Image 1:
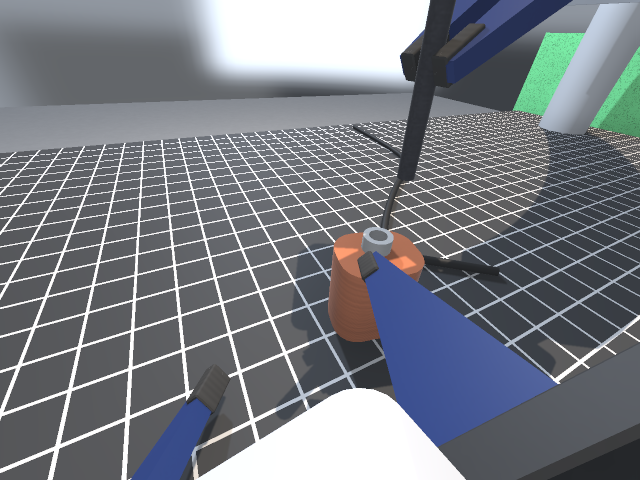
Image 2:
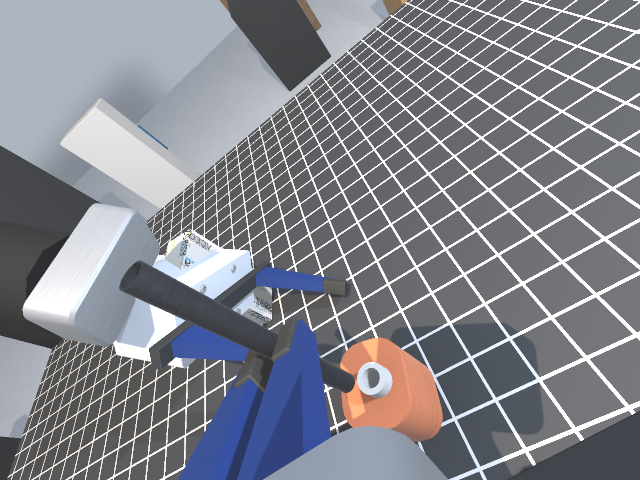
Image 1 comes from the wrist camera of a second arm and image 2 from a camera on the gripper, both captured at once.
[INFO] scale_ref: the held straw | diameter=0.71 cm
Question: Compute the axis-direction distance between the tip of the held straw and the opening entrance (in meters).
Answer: 0.0269
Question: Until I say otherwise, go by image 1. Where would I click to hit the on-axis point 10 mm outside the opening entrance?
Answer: (382, 216)
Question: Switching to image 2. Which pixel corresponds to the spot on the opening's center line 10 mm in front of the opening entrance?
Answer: (359, 372)
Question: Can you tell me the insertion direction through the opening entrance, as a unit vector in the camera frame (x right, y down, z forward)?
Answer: [0.56, 0.49, 0.67]
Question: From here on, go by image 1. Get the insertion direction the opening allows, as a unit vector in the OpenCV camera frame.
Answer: [-0.04, 0.80, 0.60]
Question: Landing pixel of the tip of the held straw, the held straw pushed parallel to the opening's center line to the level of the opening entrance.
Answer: (392, 230)
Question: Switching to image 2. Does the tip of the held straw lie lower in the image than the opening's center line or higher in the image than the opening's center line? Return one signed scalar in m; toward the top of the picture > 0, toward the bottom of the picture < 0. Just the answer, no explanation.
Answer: -0.0056
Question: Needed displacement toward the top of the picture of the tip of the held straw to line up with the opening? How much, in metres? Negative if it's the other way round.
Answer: 0.0056
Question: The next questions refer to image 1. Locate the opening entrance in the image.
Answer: (378, 235)
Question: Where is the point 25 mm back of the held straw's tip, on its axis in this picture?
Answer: (419, 111)
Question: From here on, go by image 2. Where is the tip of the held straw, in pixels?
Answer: (346, 382)
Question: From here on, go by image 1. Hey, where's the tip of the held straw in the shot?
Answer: (405, 177)
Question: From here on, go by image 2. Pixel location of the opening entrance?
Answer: (370, 377)
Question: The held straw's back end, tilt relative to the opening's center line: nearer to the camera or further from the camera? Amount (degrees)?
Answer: 1 degree further
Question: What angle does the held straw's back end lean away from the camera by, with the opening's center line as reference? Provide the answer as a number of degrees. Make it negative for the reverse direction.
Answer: 1
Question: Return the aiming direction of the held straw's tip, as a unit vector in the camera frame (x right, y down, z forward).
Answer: [0.56, 0.52, 0.64]
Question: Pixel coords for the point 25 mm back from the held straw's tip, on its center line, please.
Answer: (306, 363)
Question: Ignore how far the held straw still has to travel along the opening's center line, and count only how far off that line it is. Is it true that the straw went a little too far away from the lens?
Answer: No
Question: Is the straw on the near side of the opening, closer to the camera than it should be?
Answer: Yes
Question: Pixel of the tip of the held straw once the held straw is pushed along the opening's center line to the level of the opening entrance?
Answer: (378, 396)
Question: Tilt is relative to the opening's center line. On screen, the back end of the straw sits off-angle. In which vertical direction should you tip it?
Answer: Down
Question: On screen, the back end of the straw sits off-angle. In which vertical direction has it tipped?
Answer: Up
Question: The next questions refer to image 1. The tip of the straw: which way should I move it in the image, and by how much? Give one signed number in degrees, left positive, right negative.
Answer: 2°
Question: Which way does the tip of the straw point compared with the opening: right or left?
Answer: Right
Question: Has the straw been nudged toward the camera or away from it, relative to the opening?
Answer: Away from it
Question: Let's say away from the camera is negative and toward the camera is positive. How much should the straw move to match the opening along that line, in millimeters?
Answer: +6.3 mm
